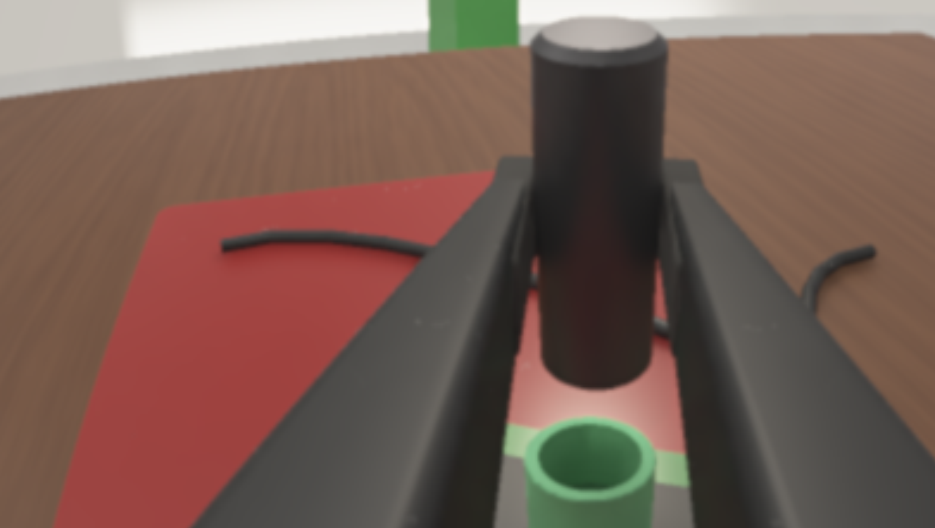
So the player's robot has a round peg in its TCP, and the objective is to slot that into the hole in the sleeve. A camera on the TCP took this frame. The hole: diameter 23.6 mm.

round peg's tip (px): (596, 360)
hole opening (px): (590, 455)
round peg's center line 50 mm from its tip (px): (598, 140)
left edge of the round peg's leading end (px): (550, 359)
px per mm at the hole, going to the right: 4.5
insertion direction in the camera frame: [-0.03, 0.93, 0.38]
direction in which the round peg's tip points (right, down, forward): [-0.03, 0.88, 0.47]
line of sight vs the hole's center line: 49 degrees
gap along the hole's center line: 27 mm
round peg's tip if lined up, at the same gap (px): (590, 360)
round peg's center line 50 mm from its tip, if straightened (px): (599, 129)
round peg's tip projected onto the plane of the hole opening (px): (595, 456)
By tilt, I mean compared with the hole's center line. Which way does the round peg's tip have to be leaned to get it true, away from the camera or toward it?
Toward
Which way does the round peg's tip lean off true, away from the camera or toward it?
Away
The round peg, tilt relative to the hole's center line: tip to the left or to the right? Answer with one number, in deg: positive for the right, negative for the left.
0
